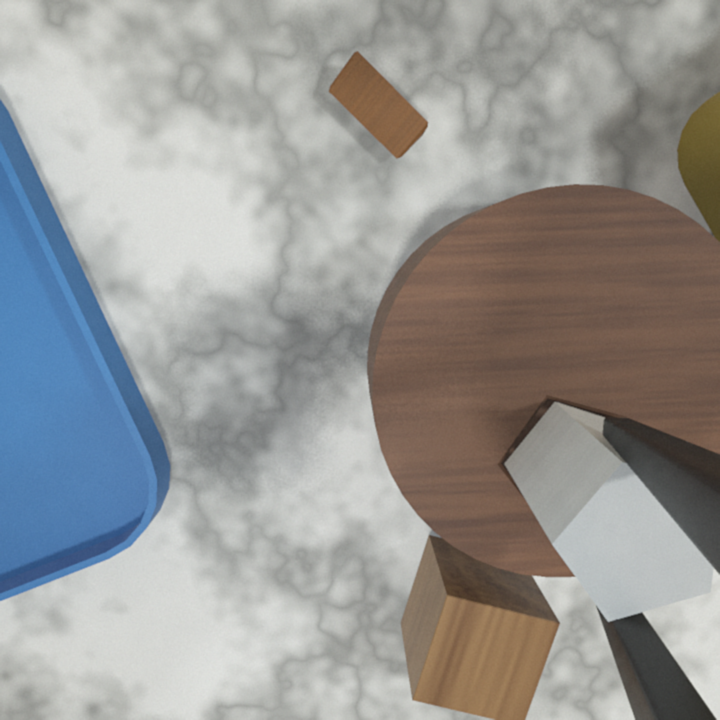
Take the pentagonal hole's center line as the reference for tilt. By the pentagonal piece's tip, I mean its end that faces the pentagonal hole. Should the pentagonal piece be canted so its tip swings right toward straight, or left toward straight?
Left
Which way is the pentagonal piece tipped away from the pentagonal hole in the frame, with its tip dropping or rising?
rising
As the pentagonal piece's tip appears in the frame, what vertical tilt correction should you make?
Tip tilted down
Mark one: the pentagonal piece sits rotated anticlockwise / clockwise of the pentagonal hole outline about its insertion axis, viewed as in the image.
clockwise
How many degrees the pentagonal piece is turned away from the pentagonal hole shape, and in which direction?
2° clockwise
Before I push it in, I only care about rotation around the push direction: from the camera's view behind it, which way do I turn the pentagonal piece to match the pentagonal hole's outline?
Counterclockwise
